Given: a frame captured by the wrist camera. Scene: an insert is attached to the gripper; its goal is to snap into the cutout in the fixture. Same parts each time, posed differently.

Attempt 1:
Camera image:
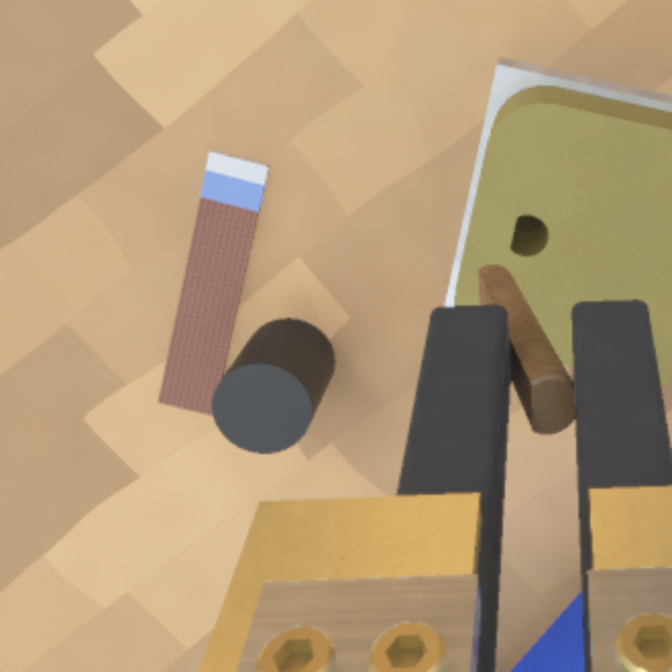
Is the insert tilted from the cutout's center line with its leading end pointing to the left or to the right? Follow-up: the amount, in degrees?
left, 12.0 degrees
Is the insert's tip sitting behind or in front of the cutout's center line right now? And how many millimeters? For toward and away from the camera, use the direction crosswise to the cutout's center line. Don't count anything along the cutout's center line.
in front, 1.8 mm
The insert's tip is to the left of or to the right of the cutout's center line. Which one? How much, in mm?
left, 4.7 mm
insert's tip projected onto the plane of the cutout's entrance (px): [502, 223]

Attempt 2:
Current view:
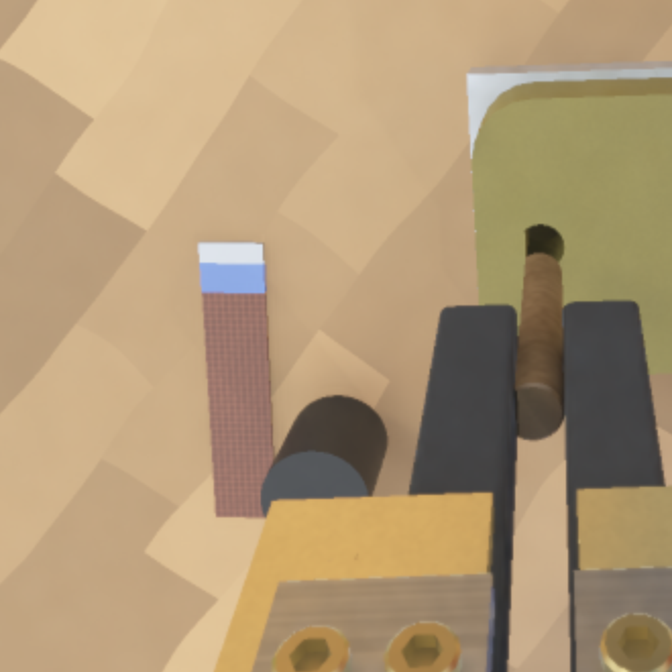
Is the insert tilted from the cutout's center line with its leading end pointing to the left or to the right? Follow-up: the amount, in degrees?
0.0 degrees
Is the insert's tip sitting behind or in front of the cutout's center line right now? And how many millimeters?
0.0 mm
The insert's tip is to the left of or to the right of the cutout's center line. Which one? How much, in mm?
0.0 mm
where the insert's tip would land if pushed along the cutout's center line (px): [540, 247]

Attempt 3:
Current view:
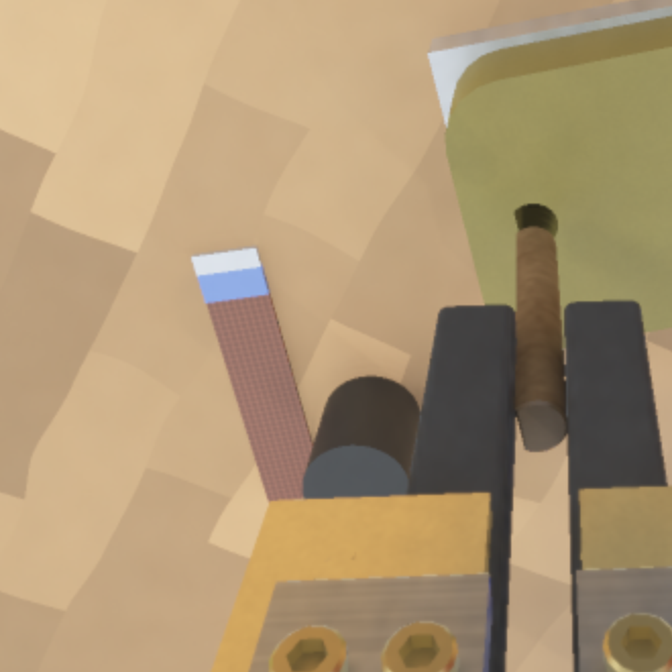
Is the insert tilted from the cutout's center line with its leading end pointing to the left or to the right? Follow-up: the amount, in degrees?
left, 0.1 degrees
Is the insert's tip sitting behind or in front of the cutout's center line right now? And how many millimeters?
in front, 0.2 mm
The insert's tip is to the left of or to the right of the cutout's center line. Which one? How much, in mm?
0.0 mm
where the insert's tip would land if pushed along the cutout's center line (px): [532, 224]

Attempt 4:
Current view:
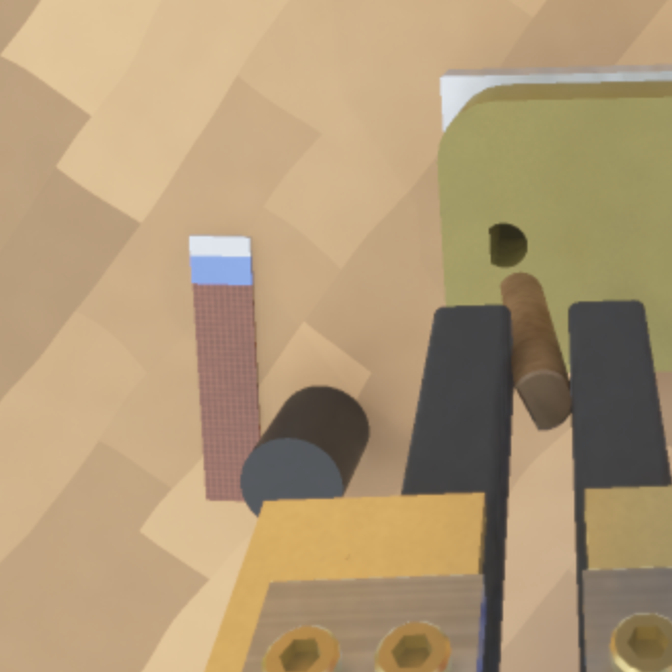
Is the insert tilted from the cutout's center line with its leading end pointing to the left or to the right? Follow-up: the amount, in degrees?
left, 6.6 degrees
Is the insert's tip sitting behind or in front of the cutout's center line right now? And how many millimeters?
behind, 0.6 mm
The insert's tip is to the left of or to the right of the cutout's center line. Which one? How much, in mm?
right, 4.6 mm
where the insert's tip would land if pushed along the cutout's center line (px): [529, 255]

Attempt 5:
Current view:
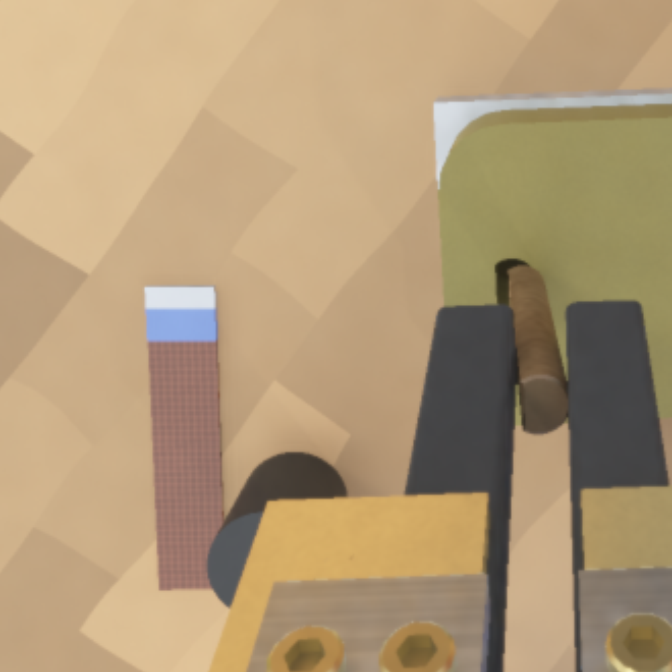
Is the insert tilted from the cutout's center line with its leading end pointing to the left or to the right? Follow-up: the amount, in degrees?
left, 2.7 degrees
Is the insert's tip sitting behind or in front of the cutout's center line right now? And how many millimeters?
in front, 0.1 mm
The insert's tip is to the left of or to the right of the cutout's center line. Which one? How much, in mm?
right, 1.6 mm
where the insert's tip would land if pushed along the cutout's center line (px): [522, 283]

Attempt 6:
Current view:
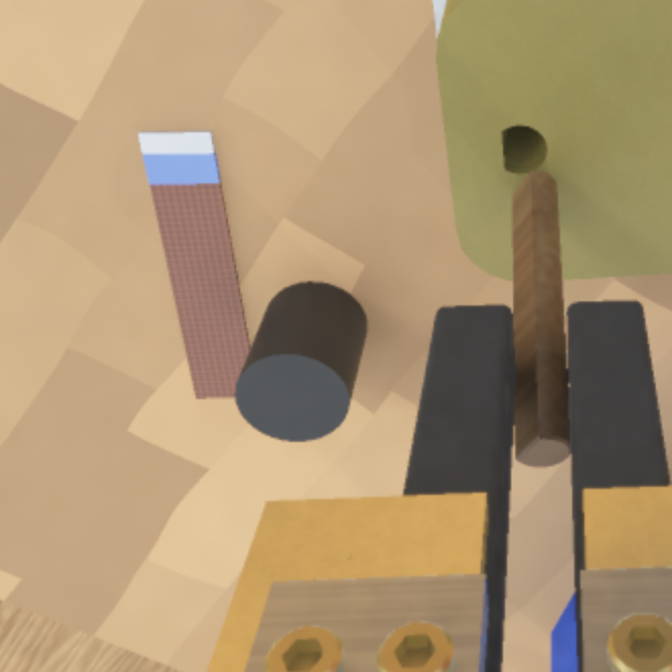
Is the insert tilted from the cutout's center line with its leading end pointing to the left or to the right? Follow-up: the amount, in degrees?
left, 1.6 degrees
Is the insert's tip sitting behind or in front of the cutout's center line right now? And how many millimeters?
behind, 5.4 mm
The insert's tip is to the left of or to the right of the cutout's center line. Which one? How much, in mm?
right, 2.0 mm
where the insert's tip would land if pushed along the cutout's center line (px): [533, 182]
